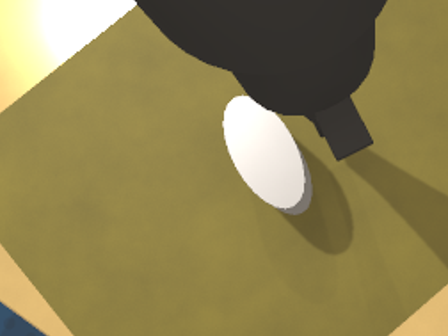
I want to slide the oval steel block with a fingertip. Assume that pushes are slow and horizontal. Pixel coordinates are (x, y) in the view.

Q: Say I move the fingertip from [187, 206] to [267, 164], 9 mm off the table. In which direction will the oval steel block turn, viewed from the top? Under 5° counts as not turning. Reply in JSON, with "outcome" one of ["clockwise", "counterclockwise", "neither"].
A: {"outcome": "neither"}

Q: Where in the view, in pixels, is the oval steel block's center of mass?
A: [270, 158]

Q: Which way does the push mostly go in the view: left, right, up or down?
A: right
